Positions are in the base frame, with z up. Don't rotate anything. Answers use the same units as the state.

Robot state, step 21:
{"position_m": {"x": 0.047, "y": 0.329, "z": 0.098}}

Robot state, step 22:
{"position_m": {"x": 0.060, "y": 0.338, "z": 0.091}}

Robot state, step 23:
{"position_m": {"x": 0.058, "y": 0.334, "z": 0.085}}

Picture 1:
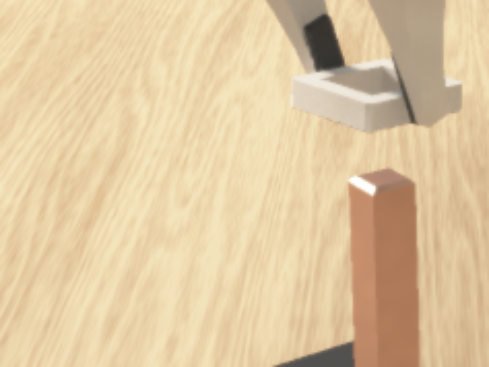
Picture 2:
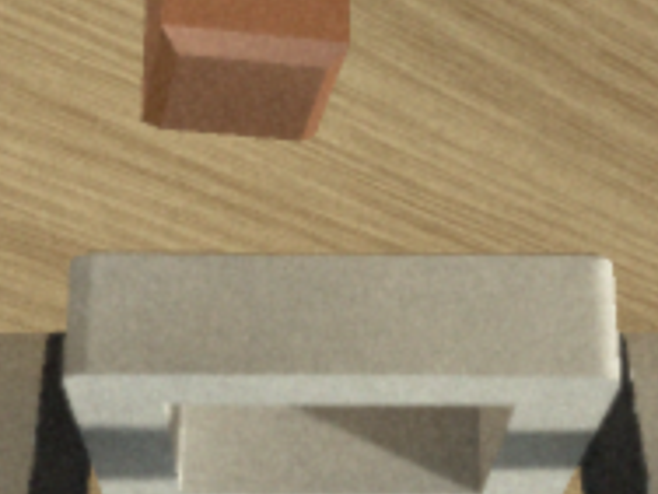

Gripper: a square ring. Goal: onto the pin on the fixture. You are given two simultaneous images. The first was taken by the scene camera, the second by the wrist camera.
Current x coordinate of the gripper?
0.058
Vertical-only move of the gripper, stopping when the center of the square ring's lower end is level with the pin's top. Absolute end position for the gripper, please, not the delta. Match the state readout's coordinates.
{"x": 0.058, "y": 0.334, "z": 0.073}
